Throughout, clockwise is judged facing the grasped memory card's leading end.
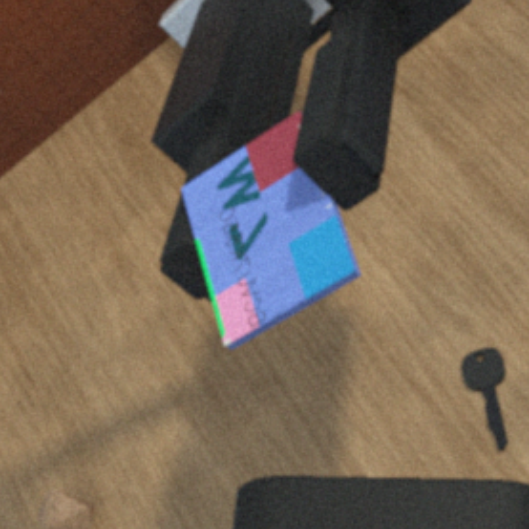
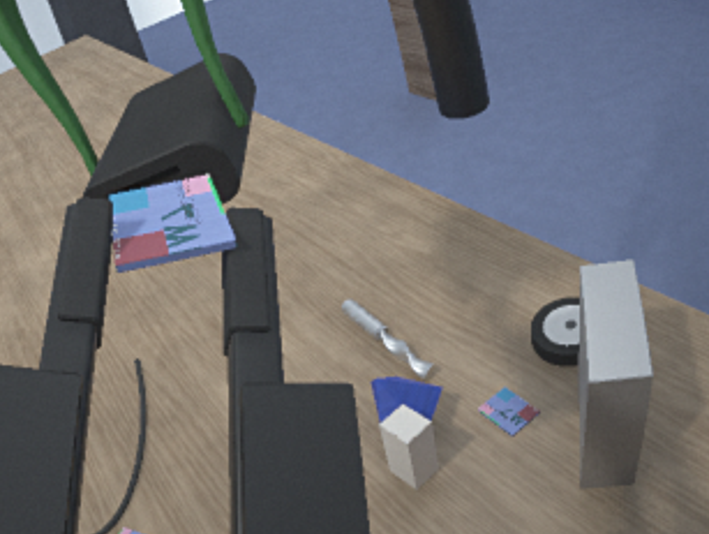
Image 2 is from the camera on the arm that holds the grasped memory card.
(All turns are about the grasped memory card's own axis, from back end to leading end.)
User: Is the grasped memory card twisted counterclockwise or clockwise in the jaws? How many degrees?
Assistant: Clockwise, 14°
